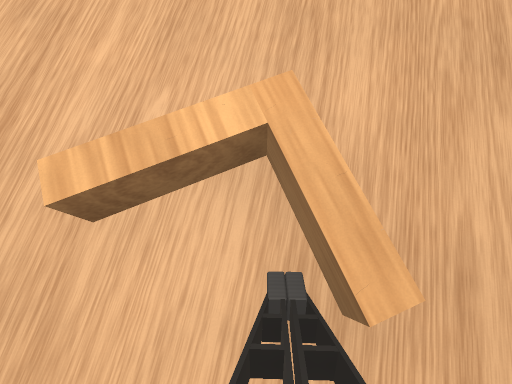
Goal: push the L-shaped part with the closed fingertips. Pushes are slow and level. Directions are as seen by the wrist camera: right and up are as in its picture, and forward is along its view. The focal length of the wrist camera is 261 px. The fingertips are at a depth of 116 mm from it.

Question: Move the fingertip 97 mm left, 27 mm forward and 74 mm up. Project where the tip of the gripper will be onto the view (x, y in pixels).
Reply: [100, 130]

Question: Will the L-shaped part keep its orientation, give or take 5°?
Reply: No.

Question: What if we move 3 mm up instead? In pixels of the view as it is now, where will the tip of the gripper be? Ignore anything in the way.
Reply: [283, 274]

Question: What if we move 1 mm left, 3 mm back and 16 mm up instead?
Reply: [283, 247]

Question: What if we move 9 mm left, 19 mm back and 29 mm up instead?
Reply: [266, 220]
